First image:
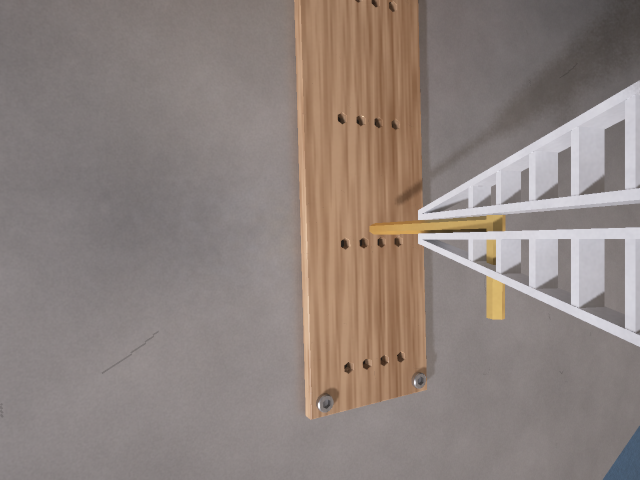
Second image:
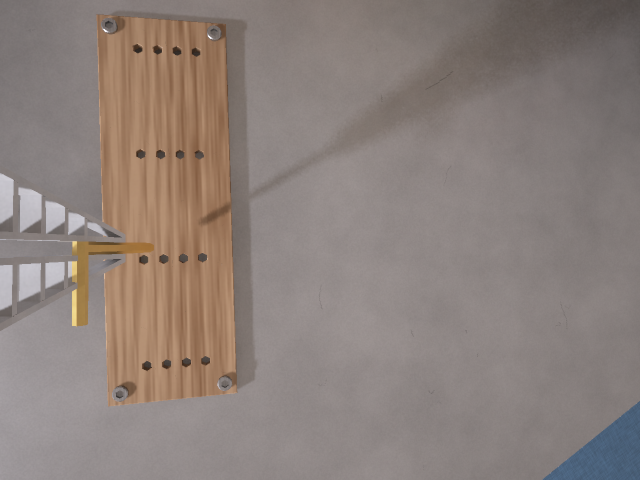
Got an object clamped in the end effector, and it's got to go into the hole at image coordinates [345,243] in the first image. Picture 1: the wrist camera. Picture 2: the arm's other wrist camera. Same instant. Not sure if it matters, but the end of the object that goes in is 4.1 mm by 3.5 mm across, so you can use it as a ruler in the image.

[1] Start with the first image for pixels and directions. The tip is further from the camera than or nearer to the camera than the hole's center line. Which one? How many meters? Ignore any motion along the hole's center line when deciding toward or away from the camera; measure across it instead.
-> further, 0.0045 m
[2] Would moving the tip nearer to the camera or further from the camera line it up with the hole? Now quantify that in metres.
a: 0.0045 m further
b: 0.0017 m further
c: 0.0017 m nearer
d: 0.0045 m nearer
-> d
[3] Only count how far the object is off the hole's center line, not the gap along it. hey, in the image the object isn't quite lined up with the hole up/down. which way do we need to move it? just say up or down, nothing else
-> down
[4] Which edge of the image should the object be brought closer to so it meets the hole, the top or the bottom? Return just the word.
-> bottom
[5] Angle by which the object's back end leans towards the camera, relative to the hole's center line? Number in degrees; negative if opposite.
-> 8.8
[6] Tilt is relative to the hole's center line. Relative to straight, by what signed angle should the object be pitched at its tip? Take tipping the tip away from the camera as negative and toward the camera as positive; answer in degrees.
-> +8.8°
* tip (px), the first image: (373, 228)
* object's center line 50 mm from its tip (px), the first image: (462, 225)
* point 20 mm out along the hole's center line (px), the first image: (376, 244)
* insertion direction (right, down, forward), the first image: [-0.48, 0.00, 0.88]
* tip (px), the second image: (150, 247)
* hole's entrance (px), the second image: (143, 259)
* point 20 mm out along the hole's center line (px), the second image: (135, 261)
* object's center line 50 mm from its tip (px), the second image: (98, 248)
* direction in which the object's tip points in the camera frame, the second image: [-0.07, 0.01, 1.00]
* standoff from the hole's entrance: 0.0121 m
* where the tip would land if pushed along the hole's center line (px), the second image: (154, 247)
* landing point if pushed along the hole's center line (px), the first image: (355, 229)
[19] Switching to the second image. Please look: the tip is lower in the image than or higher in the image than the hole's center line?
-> higher
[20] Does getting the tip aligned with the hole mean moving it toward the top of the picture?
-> no
